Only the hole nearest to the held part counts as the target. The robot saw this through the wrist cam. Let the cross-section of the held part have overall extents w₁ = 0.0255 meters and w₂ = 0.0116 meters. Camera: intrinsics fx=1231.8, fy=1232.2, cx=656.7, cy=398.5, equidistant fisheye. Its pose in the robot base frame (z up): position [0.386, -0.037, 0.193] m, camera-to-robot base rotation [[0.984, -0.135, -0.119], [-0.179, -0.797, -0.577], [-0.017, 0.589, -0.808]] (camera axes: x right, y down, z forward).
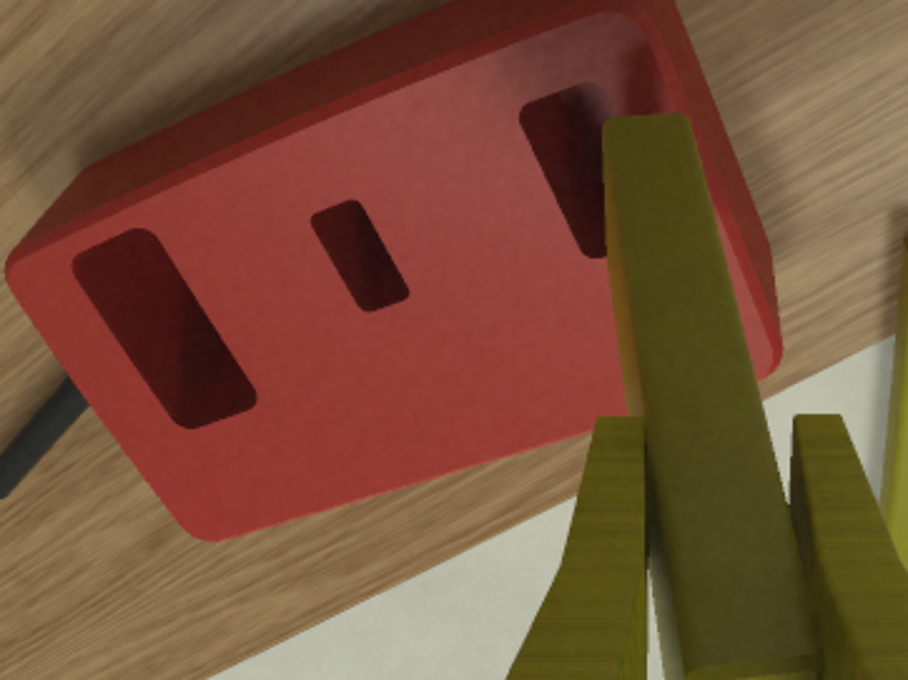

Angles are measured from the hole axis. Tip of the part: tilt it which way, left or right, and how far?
8° to the right
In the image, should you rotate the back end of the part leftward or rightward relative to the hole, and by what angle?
Leftward, 8°
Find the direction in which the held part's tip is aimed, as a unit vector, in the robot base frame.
[-0.10, 0.16, -0.98]
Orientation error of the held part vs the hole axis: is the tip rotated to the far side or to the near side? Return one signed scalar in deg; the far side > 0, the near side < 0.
-7
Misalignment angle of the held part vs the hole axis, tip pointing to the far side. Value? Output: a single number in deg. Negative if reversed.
-7
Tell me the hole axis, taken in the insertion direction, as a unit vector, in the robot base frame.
[0.00, 0.00, -1.00]
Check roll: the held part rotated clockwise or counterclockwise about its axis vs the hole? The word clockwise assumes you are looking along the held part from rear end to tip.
clockwise
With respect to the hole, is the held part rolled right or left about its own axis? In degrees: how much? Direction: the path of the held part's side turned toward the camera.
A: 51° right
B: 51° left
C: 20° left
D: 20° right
D
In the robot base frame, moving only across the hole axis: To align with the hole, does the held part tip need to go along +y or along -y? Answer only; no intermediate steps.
-y
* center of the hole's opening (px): (592,173)
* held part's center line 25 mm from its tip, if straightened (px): (641,286)
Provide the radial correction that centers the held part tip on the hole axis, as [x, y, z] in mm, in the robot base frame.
[-8.5, -0.9, 0.0]
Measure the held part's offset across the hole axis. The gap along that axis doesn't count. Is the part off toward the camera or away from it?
toward
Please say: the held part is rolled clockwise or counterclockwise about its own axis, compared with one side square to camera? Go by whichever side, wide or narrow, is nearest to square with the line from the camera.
clockwise
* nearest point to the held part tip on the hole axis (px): (587,207)
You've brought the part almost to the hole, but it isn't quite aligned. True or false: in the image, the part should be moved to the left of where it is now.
True
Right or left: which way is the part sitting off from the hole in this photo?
right
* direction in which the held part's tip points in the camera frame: [-0.11, -0.69, 0.71]
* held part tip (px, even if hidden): (646,192)
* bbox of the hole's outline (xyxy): [512, 76, 667, 263]
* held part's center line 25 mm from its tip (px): (668,309)
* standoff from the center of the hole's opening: 10.9 mm
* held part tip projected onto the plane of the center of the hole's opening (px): (648,158)
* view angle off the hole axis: 26°
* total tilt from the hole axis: 11°
